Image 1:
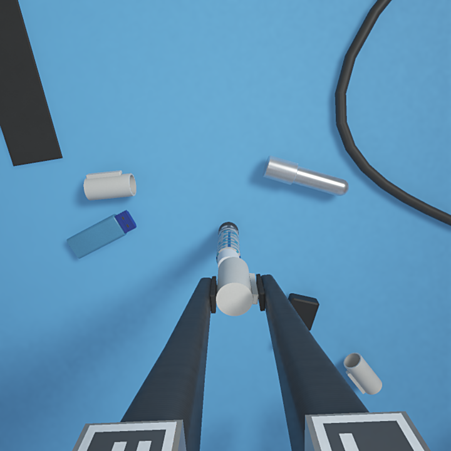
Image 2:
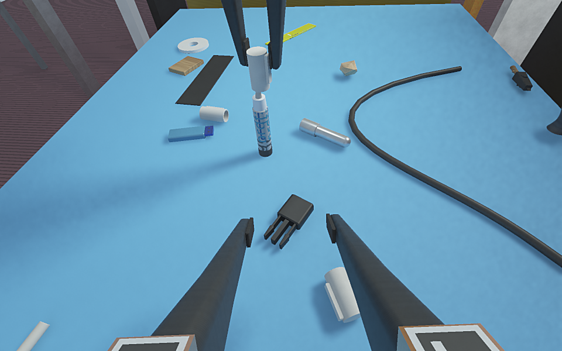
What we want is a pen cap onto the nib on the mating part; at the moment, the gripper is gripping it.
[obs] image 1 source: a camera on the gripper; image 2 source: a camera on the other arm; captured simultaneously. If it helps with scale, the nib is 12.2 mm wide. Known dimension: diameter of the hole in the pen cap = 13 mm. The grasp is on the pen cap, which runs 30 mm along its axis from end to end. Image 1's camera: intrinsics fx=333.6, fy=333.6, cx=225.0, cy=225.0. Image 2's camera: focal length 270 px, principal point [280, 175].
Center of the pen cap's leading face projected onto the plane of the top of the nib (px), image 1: [233, 269]
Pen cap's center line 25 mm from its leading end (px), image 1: [234, 294]
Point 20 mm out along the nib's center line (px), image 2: [254, 66]
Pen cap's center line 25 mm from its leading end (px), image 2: [257, 57]
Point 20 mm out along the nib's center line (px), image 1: [228, 289]
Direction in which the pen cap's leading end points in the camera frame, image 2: [0.05, 0.66, 0.75]
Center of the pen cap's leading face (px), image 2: [260, 87]
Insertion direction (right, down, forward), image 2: [0.05, 0.66, 0.75]
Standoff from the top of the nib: 2 mm
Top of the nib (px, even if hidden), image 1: [228, 271]
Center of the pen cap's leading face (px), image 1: [233, 270]
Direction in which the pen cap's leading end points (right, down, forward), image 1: [0.01, -0.27, 0.96]
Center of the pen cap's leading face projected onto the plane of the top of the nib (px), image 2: [261, 89]
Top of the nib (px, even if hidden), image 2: [257, 89]

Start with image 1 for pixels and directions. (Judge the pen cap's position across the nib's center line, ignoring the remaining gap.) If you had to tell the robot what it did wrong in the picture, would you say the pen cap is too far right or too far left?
I'd say it's too far right.
